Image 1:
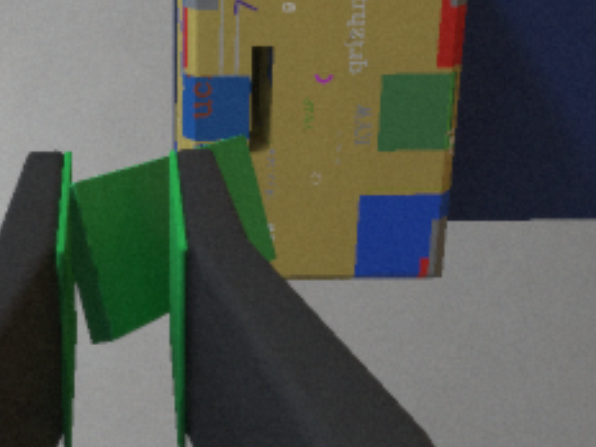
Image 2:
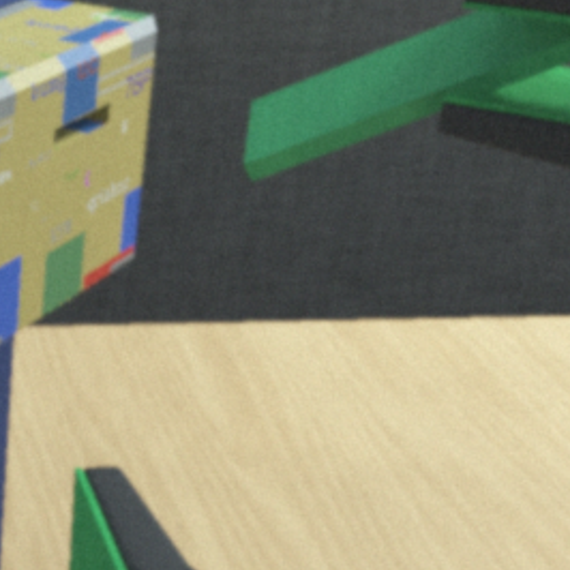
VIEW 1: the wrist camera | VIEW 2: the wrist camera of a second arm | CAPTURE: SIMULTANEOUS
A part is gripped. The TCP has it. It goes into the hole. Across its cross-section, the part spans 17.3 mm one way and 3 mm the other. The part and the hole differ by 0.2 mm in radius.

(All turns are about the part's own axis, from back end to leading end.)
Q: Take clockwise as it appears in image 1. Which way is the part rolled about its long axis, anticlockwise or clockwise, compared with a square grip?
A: Anticlockwise

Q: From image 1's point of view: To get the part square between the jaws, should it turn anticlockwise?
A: No

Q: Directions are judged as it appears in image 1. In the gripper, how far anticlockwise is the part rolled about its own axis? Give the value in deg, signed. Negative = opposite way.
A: 15
